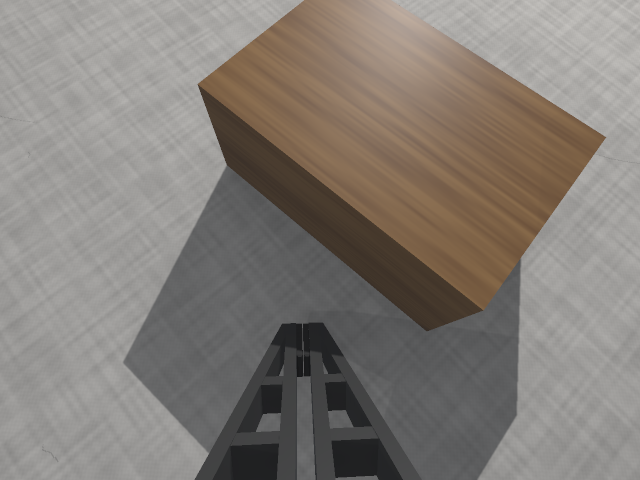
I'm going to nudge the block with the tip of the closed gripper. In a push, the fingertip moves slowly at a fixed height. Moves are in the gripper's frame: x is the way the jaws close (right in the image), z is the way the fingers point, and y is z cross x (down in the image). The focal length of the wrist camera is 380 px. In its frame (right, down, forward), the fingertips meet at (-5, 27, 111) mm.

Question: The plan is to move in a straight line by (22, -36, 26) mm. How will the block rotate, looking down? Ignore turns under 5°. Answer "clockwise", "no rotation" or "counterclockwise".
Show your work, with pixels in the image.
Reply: The push goes from (302, 332) to (364, 194).
In the image, it goes mostly up.
The center of mass is at (385, 153). Projected to the push's height, it's at (378, 172).
The push's line passes through the center of mass.
Pushing up, through the center of mass, slides it with almost no turn.
Answer: no rotation

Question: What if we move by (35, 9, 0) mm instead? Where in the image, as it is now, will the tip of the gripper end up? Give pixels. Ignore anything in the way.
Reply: (418, 355)

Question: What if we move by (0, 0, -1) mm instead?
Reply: (302, 334)
